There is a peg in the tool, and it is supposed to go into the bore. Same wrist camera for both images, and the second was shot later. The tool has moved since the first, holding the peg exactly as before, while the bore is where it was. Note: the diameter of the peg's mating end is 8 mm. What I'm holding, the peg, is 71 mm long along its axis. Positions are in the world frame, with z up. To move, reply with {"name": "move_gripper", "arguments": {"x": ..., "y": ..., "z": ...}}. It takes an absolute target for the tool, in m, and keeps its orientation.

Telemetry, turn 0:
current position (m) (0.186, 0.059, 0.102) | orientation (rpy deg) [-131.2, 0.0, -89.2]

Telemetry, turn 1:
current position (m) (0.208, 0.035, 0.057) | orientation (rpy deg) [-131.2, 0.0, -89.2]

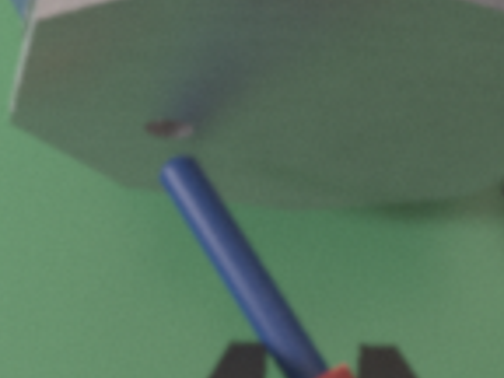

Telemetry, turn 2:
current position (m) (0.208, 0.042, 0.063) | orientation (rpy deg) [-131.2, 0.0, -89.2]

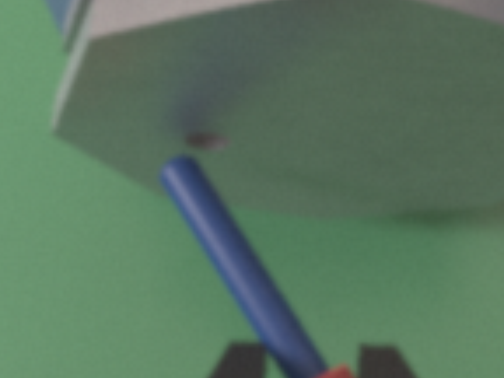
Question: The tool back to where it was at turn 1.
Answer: {"name": "move_gripper", "arguments": {"x": 0.208, "y": 0.035, "z": 0.057}}
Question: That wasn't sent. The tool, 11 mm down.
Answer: {"name": "move_gripper", "arguments": {"x": 0.208, "y": 0.042, "z": 0.052}}
